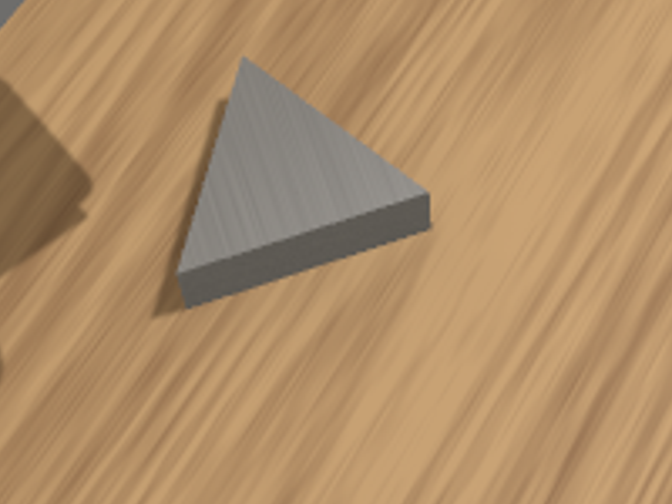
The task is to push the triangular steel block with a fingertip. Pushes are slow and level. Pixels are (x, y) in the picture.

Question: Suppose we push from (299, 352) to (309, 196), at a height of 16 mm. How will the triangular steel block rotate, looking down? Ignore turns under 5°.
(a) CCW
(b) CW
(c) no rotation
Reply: a
